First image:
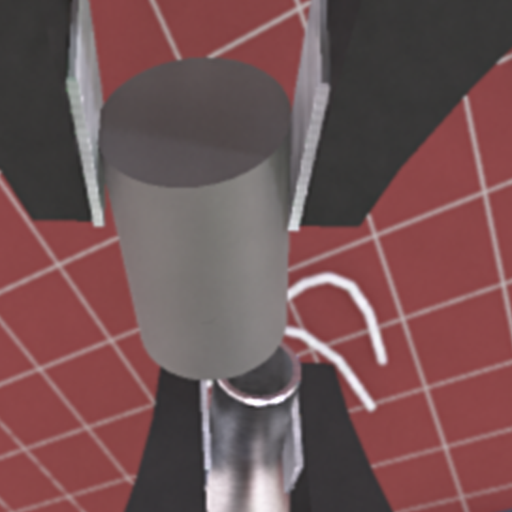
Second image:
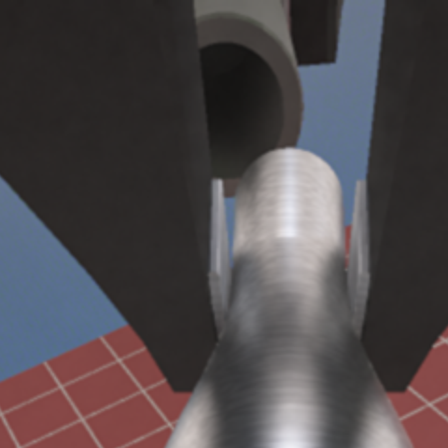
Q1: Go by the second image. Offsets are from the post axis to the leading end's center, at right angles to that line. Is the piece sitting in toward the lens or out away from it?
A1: in
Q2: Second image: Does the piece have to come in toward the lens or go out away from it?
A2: out
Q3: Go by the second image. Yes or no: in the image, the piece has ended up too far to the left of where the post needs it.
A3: Yes
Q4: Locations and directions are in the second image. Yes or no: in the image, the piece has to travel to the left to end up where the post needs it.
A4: No
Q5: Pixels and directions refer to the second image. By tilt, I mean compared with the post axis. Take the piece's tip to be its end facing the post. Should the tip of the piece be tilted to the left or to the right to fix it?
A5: The tip should be tilted to the left.
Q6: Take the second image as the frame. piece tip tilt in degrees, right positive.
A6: 8
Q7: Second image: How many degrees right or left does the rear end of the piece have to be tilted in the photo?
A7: 8° right.
